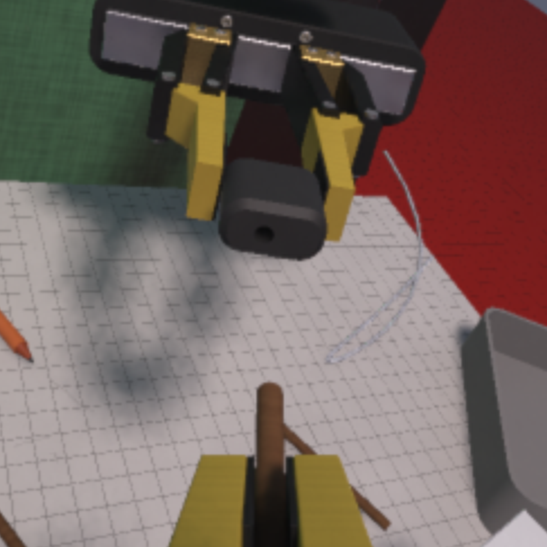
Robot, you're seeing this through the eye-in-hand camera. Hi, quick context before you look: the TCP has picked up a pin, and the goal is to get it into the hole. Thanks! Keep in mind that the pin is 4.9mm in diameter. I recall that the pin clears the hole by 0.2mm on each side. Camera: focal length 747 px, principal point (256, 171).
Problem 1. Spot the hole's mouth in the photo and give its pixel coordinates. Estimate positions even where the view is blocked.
(263, 234)
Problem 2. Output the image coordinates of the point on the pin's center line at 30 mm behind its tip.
(270, 529)
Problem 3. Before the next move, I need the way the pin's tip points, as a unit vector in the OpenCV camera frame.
[0.01, -0.41, 0.91]
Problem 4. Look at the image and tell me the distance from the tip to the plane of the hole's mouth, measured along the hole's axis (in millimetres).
58.8 mm
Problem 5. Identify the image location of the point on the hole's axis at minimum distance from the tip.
(273, 400)
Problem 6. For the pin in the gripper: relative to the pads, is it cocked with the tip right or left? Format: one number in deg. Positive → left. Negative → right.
0
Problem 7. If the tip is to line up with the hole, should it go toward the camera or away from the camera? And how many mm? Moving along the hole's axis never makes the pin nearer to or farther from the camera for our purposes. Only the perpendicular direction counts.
away, 1.9 mm
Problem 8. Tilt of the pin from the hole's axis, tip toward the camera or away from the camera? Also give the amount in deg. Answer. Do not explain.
away, 3°
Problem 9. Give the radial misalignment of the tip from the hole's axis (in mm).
1.9 mm
